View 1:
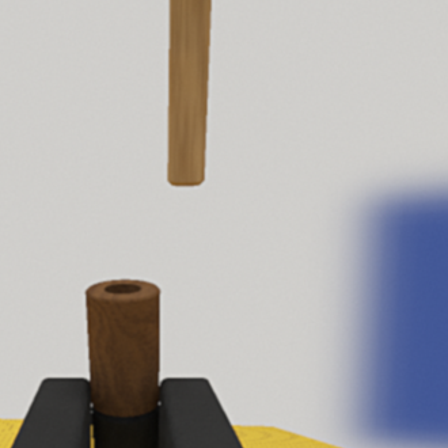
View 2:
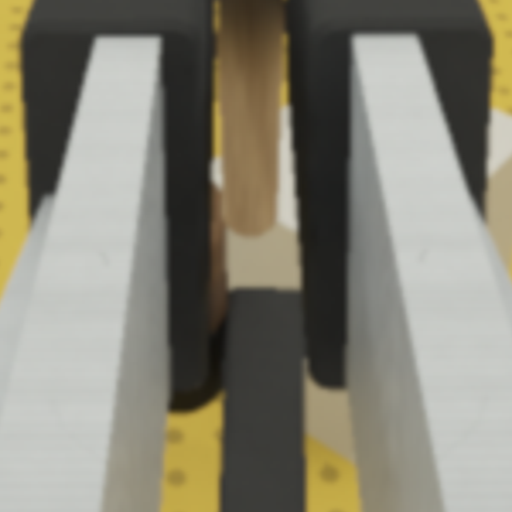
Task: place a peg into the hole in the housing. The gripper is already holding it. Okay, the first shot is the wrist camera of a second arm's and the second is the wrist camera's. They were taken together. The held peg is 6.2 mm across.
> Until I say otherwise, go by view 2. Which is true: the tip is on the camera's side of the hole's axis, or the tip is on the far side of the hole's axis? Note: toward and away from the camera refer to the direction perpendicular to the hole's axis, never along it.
Camera's side
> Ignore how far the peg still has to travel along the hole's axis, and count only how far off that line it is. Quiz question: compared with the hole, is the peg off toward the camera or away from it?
Toward it
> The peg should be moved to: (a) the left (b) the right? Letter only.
a
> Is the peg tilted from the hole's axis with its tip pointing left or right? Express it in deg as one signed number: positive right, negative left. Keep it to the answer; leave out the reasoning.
0
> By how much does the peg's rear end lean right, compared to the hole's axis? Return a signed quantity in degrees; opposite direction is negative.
0
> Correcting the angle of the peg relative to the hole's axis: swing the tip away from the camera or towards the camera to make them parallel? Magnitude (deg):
0°
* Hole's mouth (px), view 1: (122, 288)
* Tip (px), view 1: (185, 185)
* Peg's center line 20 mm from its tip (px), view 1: (189, 43)
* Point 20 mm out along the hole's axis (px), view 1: (120, 181)
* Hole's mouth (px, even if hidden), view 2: (166, 212)
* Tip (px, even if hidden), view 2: (250, 214)
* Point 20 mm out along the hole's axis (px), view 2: (159, 130)
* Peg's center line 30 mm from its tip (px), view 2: (250, 61)
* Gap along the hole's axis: 20.2 mm
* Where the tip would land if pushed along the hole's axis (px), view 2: (250, 293)
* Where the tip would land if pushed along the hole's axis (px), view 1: (182, 303)
